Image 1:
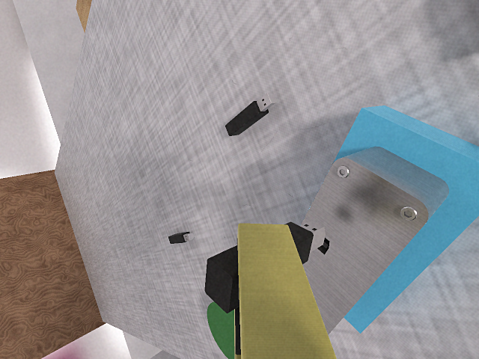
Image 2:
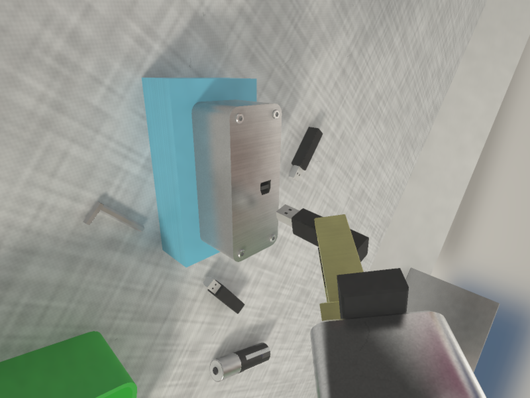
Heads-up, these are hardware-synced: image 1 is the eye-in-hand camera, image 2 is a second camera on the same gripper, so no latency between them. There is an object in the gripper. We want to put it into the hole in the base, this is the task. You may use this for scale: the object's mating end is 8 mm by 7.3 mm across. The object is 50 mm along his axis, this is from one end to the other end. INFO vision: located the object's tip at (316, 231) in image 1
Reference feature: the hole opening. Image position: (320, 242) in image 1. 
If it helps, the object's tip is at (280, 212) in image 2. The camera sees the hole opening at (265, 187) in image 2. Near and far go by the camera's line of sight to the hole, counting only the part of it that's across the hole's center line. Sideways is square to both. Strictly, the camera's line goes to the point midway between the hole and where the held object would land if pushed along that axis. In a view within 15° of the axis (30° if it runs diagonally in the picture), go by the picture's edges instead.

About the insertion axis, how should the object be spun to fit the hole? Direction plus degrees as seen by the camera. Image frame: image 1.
CW 17°
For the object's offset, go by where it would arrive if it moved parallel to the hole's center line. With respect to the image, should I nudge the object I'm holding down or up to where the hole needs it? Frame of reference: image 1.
down
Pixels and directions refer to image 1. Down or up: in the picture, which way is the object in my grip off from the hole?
up
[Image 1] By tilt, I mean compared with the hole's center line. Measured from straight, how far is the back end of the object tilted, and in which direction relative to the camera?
4°, toward the camera
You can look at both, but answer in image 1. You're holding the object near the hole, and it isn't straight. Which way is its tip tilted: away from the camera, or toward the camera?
away
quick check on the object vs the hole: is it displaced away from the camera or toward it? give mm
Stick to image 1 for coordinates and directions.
toward the camera, 11.3 mm
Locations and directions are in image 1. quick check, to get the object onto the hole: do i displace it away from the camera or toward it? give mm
away from the camera, 11.3 mm
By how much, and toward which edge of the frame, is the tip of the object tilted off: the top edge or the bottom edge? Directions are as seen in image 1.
2° toward the bottom edge
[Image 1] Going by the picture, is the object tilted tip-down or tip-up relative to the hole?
tip-down
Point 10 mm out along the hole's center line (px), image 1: (308, 251)
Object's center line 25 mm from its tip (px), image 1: (277, 253)
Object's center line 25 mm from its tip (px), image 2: (317, 230)
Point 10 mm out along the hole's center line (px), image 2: (278, 192)
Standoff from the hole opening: 11.6 mm
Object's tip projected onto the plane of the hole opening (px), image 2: (266, 206)
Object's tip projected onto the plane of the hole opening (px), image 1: (330, 222)
